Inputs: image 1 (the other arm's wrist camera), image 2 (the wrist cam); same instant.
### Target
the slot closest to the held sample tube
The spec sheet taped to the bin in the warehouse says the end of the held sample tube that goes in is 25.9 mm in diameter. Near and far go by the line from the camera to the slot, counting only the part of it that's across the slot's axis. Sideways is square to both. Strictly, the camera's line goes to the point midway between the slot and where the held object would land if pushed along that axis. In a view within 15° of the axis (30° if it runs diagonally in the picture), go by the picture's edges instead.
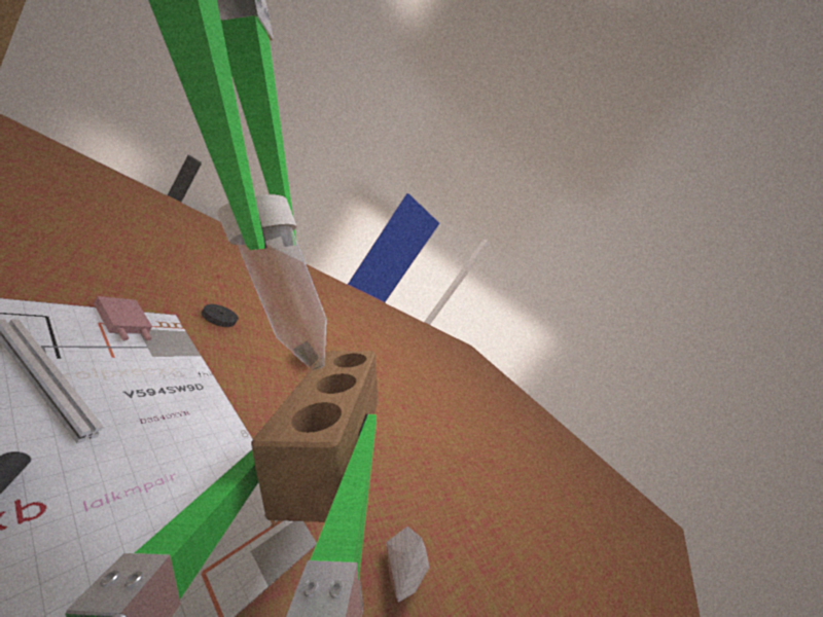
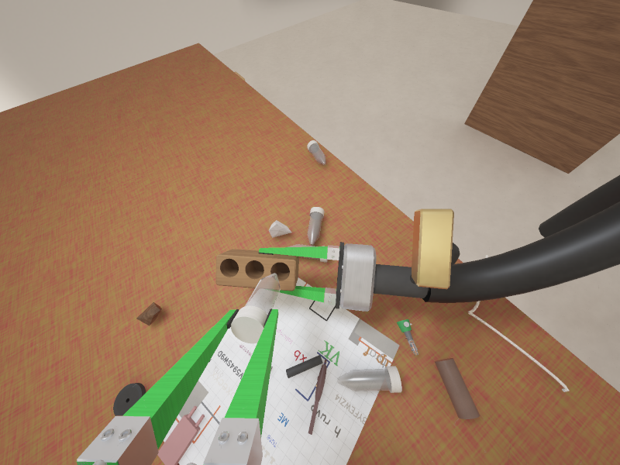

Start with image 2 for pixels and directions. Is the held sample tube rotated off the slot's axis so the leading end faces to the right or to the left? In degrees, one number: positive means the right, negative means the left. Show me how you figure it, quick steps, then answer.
Leading end at x=274, y=275
50 mm back along its center line: x=261, y=302
If it were straight, that would be at x=264, y=290
The difference has a component of 3.8 px to the left
At about 0.97 px/mm, that's 3.8 / 0.97 = 3.9 mm
Its tail end leans asin(3.9 / 50) = 4° that way, so its leading end points to the right
Final answer: 4

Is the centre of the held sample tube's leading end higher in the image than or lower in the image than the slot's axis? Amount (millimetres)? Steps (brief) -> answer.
Leading end at x=274, y=275, slot at x=280, y=271
Gap along the axis ≈ 28.6 mm
Pushed straight in, it lands at x=279, y=269
Its miss has a component of 2.4 px toward the top of the picture
Scale that way ≈ 0.71 px/mm
Offset = 2.4 / 0.71 = 3.4 mm
Final answer: higher, 3.4 mm

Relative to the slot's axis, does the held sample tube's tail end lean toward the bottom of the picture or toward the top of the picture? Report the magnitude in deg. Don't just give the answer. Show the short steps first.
Leading end at x=274, y=275
50 mm back along its center line: x=261, y=302
If it were straight, that would be at x=264, y=290
The difference has a component of 13.6 px toward the bottom of the picture
At about 0.95 px/mm, that's 13.6 / 0.95 = 14.3 mm
Its tail end leans asin(14.3 / 50) = 17° that way, so its leading end points toward the top of the picture
Final answer: down, 17°
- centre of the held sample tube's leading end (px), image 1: x=318, y=368
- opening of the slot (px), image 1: x=317, y=416
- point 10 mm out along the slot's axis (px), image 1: x=315, y=400
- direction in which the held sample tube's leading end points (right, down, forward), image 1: [0.31, 0.94, 0.17]
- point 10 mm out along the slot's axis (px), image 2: x=278, y=273
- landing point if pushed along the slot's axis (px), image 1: x=323, y=414

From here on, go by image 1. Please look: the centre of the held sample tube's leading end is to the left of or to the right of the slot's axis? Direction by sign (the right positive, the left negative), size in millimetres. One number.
3.6

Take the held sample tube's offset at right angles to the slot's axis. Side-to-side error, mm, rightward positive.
3.6 mm

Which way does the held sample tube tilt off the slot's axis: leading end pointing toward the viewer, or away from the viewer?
toward

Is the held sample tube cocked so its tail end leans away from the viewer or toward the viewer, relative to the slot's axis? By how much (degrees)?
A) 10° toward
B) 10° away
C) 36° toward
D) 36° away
B
